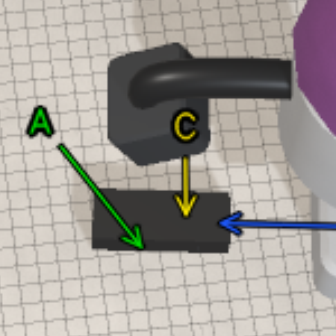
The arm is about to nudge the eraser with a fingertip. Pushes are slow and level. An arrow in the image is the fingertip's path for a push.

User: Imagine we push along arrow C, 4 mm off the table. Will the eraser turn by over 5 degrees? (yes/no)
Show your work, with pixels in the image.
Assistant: The push goes from (185, 158) to (186, 214).
In the image, it goes mostly down.
The center of mass is at (160, 220).
The push's line passes right of the center of mass.
Pushing down, right of the center of mass, turns it clockwise.
Answer: yes
